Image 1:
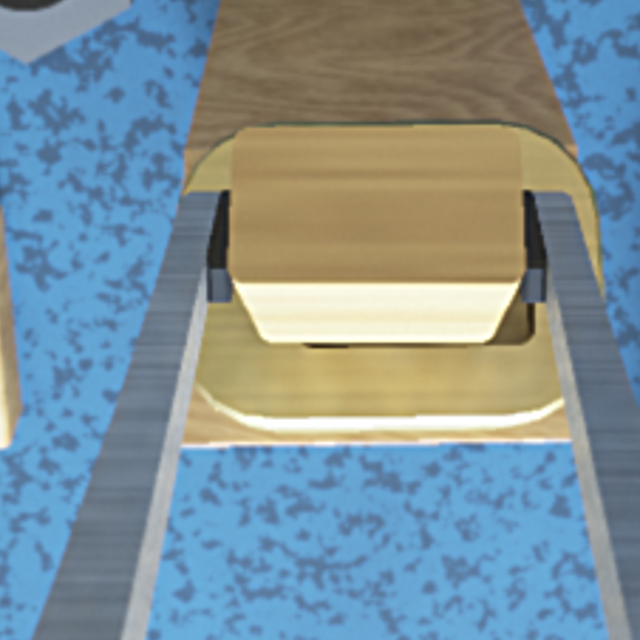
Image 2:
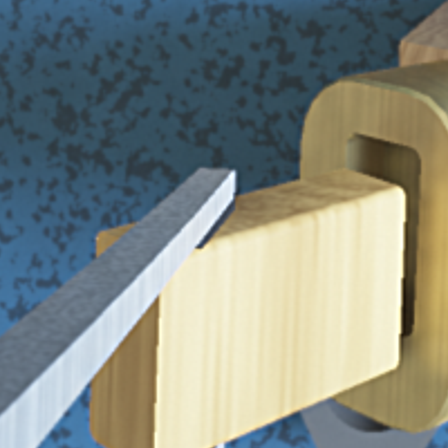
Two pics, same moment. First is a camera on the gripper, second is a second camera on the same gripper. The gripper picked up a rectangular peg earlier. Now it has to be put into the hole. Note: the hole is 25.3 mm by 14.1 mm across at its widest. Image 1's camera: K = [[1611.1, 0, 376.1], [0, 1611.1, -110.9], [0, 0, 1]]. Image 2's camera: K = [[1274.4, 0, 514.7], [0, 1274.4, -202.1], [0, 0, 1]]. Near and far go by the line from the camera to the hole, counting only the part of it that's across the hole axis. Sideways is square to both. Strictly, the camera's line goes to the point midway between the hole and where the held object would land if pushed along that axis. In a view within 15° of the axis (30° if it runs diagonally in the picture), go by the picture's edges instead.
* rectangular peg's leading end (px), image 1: (376,276)
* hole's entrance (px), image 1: (414,277)
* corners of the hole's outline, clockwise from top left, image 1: (294,211), (530,209), (536,345), (294,348)
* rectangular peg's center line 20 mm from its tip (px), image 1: (376,242)
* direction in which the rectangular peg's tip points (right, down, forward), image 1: [0.00, 0.38, 0.92]
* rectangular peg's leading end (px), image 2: (367,266)
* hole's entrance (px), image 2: (379,232)
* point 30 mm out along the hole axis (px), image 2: (201,289)
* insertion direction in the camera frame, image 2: [0.62, 0.04, 0.79]
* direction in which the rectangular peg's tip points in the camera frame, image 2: [0.65, 0.02, 0.76]
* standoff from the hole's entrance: 2.1 mm
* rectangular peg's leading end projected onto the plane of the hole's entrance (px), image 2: (378,262)
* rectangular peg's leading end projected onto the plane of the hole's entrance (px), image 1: (376,278)
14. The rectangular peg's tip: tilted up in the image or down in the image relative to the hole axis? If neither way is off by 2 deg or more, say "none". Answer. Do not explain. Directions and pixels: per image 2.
none
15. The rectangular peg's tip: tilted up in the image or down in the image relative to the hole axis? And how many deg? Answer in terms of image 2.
0 deg
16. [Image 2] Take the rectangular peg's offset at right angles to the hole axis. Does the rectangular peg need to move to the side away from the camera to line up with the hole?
No
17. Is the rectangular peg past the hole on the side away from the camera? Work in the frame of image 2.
Yes
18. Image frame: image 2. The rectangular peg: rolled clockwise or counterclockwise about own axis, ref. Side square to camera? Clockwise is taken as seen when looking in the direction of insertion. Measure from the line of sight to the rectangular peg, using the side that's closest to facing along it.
clockwise
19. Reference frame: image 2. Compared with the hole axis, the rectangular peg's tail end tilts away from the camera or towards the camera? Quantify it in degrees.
3 deg away
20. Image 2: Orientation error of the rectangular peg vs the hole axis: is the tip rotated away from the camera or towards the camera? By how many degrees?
3 deg towards
